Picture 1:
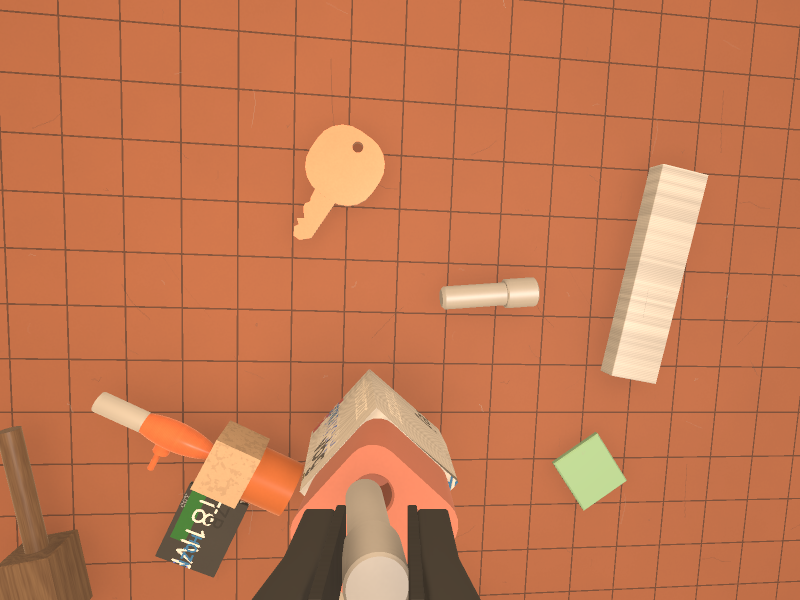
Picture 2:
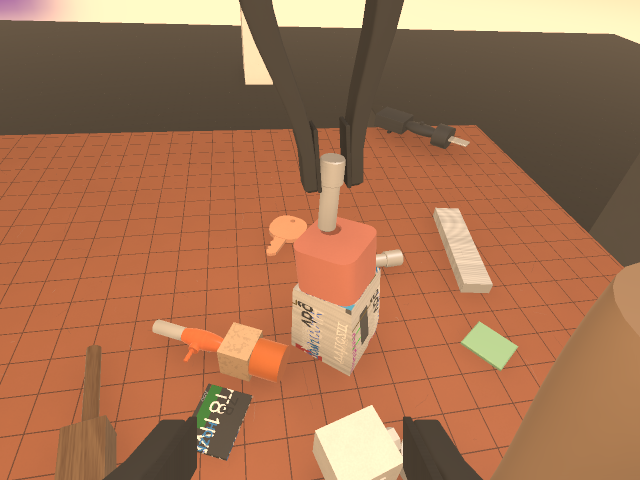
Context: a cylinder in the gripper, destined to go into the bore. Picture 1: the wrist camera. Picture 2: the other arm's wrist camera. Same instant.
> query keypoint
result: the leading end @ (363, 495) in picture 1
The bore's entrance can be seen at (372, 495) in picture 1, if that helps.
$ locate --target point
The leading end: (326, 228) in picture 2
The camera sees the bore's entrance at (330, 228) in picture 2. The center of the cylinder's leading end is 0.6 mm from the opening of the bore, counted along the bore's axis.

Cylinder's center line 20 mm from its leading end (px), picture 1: (369, 536)
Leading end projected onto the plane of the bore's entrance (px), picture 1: (364, 494)
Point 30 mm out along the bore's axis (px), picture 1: (362, 565)
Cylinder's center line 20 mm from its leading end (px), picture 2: (329, 192)
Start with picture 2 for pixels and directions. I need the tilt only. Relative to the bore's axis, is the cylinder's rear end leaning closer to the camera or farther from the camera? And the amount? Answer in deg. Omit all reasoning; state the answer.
2 degrees farther
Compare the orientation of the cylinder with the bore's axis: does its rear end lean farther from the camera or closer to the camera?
Farther
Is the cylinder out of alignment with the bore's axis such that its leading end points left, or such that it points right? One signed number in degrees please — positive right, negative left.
-8
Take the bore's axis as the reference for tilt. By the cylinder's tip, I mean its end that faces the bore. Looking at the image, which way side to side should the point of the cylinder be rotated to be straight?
Right
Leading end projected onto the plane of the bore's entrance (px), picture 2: (326, 229)
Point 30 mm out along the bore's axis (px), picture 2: (327, 173)
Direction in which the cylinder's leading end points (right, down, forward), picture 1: [-0.14, 0.00, 0.99]
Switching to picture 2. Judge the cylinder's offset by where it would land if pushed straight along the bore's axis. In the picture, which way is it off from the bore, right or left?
left
